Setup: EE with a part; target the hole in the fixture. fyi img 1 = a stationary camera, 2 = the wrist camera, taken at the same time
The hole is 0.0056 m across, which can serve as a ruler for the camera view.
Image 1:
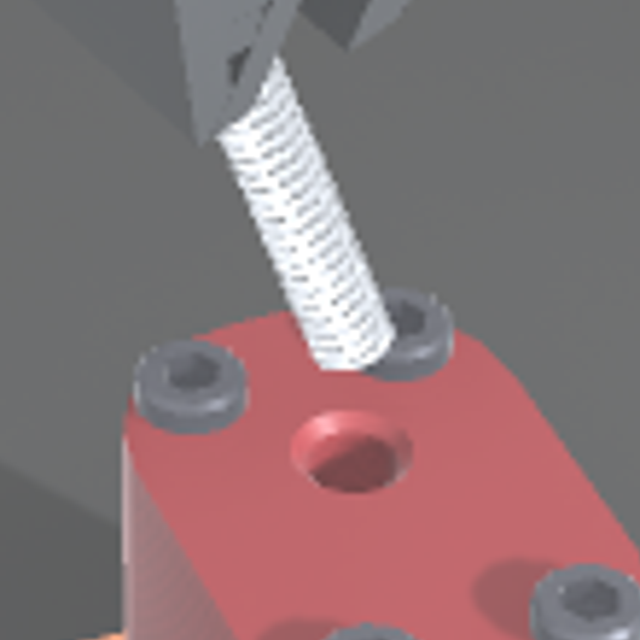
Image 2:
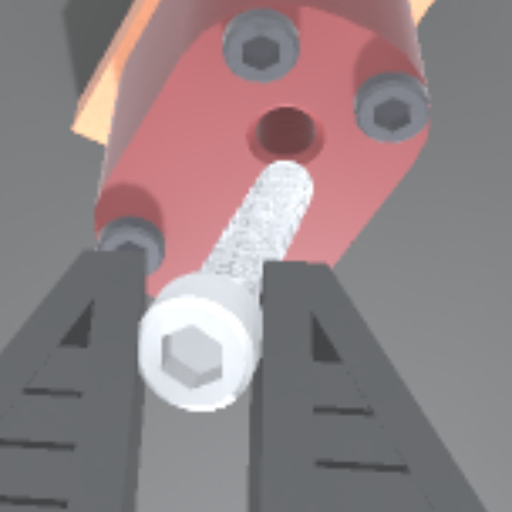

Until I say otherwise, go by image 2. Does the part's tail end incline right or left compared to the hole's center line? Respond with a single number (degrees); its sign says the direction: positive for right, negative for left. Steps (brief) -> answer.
Tip at (286, 185)
30 mm back along its center line: (212, 319)
If it were straight, that would be at (291, 443)
The difference has a component of 74.4 px left
At about 14.85 px/mm, that's 74.4 / 14.85 = 5.0 mm
Its tail end leans asin(5.0 / 30) = 10° that way, so its tip points right
=> -10

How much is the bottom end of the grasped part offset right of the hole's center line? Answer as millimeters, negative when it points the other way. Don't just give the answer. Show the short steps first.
Tip at (286, 185), hole at (285, 136)
Gap along the axis ≈ 7.9 mm
Pushed straight in, it lands at (285, 135)
Its miss has a component of 0.6 px left
Scale that way ≈ 10.75 px/mm
Offset = 0.6 / 10.75 = 0.1 mm
=> -0.1

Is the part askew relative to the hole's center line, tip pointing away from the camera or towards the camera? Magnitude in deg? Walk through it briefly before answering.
Tip at (286, 185)
30 mm back along its center line: (212, 319)
If it were straight, that would be at (291, 443)
The difference has a component of 102.4 px towards the camera
At about 10.54 px/mm, that's 102.4 / 10.54 = 9.7 mm
Its tail end leans asin(9.7 / 30) = 19° that way, so its tip points away from the camera
=> Away, 19°
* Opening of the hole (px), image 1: (352, 451)
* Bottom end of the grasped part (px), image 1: (354, 346)
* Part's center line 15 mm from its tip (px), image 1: (266, 137)
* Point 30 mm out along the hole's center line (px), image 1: (371, 28)
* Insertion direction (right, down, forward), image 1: [-0.05, 0.71, 0.70]
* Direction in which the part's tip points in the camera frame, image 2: [0.27, -0.26, 0.93]
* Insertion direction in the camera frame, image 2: [0.08, -0.57, 0.82]
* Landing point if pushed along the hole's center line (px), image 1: (350, 451)
